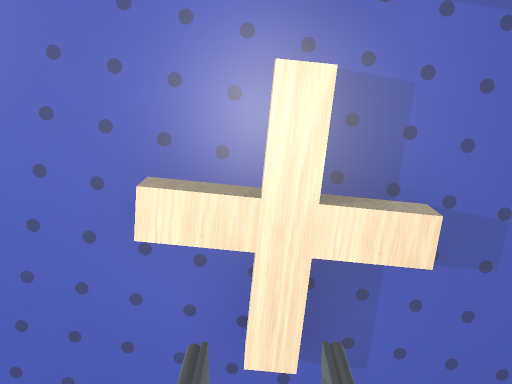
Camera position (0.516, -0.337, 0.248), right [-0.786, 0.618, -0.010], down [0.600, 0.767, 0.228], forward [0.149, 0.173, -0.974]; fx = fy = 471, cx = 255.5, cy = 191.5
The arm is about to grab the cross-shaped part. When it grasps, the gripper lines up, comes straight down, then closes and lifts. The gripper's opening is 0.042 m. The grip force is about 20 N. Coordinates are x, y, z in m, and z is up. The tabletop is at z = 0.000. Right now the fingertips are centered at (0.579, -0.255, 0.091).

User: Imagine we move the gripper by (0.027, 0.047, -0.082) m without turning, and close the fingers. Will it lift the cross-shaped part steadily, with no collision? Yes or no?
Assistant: Yes

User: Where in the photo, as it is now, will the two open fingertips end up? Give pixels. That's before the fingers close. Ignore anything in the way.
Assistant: (240, 366) and (314, 366)

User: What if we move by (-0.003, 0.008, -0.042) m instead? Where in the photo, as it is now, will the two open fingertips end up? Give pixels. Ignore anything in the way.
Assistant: (234, 322) and (325, 321)
